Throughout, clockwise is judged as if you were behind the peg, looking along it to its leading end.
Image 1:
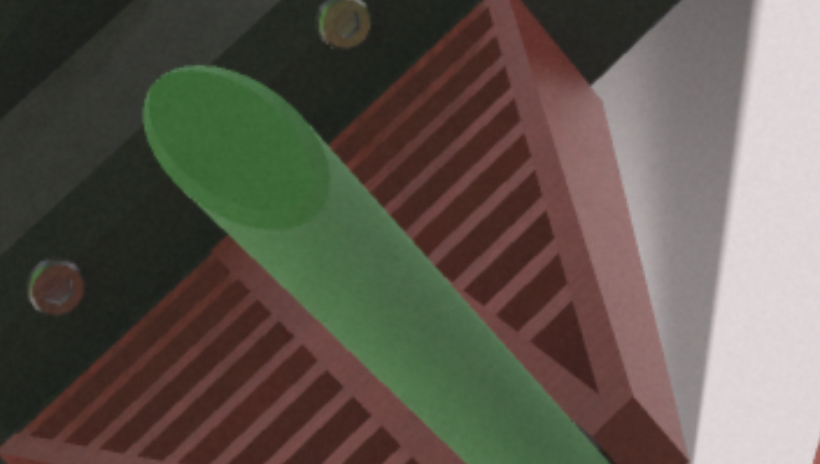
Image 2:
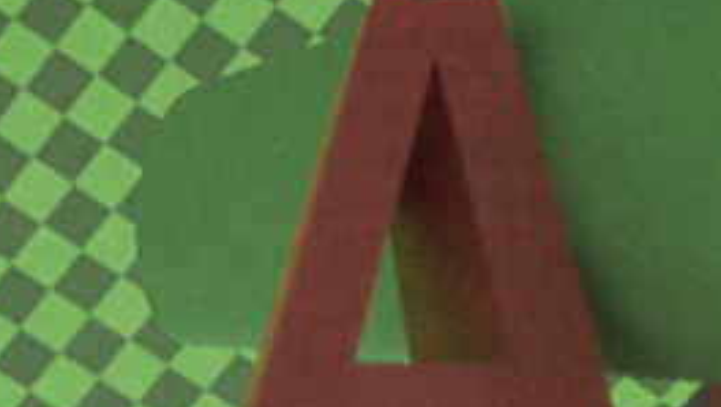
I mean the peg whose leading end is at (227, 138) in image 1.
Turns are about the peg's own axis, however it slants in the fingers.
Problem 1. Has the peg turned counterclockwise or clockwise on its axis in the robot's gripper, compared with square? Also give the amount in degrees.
4.7° clockwise

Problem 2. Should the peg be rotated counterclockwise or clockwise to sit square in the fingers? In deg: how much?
4.7° counterclockwise

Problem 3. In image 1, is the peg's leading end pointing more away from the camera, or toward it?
toward
